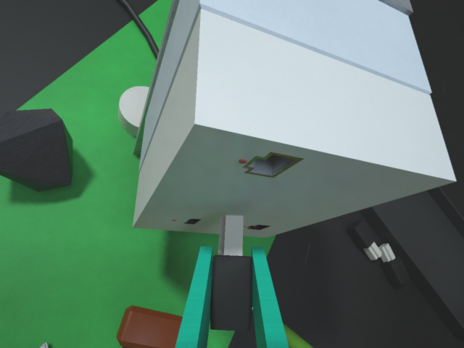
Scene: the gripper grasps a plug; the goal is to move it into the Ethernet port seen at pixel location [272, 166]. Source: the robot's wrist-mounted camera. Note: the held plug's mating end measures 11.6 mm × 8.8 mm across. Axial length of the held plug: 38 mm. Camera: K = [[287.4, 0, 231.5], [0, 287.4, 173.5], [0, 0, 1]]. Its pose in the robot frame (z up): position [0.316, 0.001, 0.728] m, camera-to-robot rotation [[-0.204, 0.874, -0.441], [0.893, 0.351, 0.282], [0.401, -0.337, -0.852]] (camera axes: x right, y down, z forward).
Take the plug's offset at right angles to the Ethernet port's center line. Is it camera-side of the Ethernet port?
No.

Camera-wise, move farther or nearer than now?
Nearer

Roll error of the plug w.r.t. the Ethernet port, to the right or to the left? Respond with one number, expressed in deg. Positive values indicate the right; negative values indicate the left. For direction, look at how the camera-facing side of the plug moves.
-24

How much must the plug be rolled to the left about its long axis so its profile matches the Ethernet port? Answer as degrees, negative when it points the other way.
-24

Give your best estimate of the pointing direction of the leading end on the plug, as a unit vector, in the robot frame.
[-0.98, -0.18, 0.00]

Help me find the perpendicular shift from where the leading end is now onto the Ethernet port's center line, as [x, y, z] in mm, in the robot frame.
[1.8, -7.8, 42.3]

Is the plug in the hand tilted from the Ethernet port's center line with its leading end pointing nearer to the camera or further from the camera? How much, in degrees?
1 degree further

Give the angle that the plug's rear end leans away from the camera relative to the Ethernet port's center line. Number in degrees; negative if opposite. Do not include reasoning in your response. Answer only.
-1

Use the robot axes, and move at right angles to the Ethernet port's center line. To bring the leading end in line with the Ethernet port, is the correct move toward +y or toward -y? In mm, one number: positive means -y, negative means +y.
7.8

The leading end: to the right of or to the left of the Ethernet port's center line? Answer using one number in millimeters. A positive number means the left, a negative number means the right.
12.3

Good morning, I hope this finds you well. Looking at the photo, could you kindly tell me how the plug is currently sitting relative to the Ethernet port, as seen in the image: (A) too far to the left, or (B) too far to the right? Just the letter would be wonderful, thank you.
A

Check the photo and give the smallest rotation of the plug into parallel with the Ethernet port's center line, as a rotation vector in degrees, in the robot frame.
[0, 0, 3]

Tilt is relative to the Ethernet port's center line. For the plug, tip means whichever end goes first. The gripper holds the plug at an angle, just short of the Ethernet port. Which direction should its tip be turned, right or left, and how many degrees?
Left, 2 degrees

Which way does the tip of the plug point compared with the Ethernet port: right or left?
Right

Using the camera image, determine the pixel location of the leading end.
[234, 218]

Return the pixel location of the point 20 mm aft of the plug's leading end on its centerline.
[232, 272]

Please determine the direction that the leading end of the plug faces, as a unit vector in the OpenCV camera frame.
[0.04, -0.92, 0.38]

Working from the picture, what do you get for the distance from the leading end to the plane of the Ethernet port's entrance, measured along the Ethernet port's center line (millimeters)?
4.5

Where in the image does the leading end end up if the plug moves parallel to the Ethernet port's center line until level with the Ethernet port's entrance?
[234, 207]

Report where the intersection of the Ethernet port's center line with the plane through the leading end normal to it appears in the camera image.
[273, 182]

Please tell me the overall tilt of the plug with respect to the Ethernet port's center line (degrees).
3
